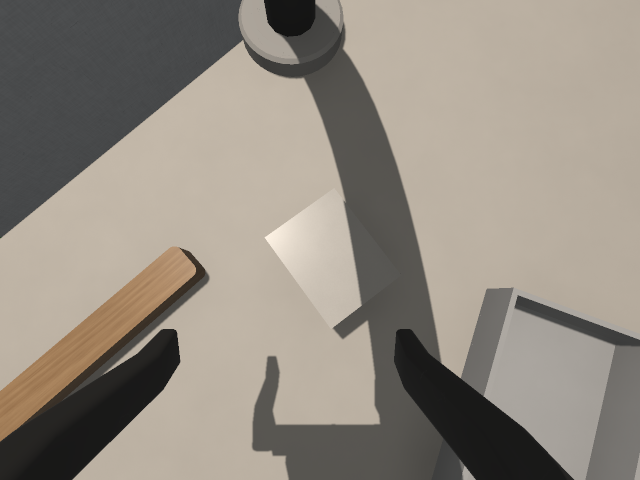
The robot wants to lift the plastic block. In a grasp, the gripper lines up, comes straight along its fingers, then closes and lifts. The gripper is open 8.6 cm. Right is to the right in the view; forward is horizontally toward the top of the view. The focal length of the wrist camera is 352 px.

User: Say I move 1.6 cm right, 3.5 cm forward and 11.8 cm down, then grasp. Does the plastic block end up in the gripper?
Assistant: No

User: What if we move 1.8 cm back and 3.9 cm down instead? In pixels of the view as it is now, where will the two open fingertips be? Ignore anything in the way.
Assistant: (206, 372) and (378, 372)

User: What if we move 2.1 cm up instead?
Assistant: (155, 356) and (408, 355)

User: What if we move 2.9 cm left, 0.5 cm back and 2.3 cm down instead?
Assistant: (134, 350) and (322, 350)

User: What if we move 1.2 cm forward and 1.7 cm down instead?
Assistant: (194, 313) and (385, 313)

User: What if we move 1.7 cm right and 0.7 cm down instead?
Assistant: (225, 344) and (430, 344)

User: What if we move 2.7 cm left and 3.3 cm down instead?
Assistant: (147, 337) and (324, 337)

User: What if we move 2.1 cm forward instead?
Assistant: (182, 294) and (393, 294)

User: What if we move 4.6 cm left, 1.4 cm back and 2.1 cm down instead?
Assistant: (90, 373) and (284, 373)
